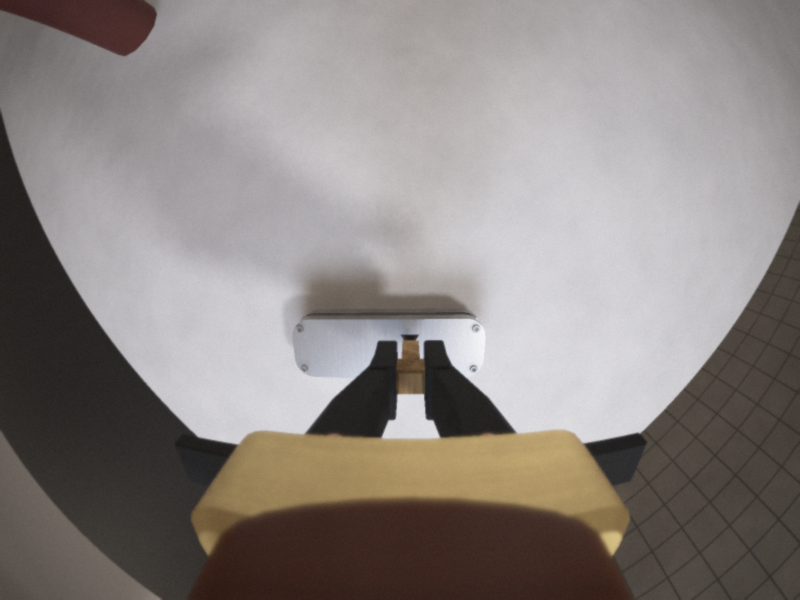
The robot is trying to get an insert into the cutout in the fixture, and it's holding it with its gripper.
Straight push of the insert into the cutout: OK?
Yes. It's lined up and straight, so guide it straight in.
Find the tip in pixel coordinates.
[410, 345]
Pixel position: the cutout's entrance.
[409, 339]
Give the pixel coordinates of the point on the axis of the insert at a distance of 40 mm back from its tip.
[410, 381]
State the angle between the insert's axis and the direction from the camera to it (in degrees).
22°
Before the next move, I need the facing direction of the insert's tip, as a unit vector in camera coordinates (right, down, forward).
[0.03, -0.24, 0.97]
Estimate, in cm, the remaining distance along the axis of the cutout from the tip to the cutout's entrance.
0.78 cm
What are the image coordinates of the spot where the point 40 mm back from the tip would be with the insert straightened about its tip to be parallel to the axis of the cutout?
[410, 380]
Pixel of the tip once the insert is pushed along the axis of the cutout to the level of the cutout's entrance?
[410, 339]
